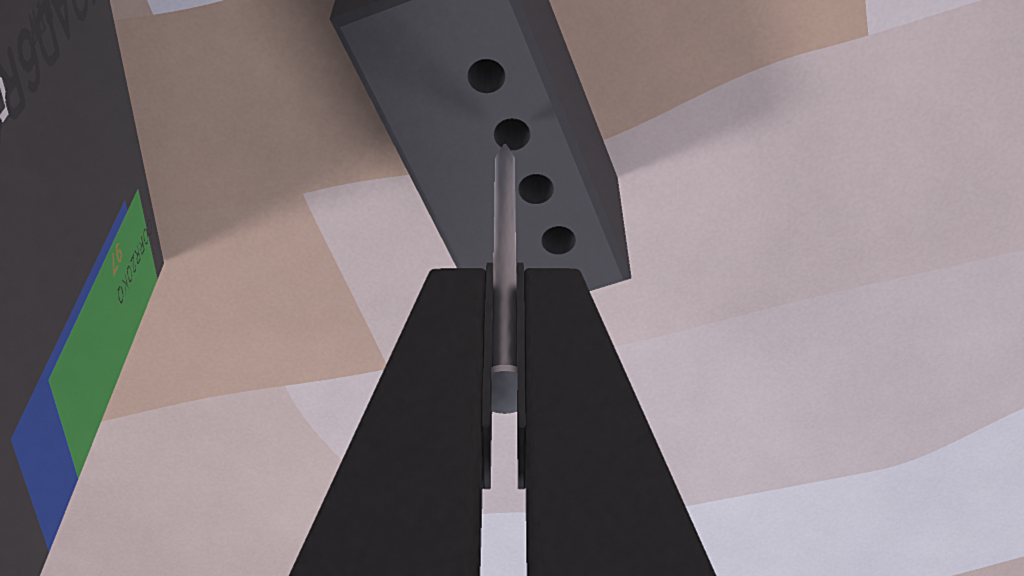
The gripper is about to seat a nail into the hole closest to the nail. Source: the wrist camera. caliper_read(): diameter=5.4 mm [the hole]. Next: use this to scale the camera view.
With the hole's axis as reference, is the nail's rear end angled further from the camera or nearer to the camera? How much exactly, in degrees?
0 degrees
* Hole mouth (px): (512, 134)
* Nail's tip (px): (504, 145)
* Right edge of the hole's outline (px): (530, 134)
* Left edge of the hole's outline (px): (493, 134)
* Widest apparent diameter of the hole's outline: 37 px
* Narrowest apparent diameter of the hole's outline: 32 px
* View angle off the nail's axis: 30 degrees
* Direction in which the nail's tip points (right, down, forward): [0.00, -0.60, 0.80]
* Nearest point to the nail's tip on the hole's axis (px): (512, 148)
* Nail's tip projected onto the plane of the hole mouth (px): (505, 131)
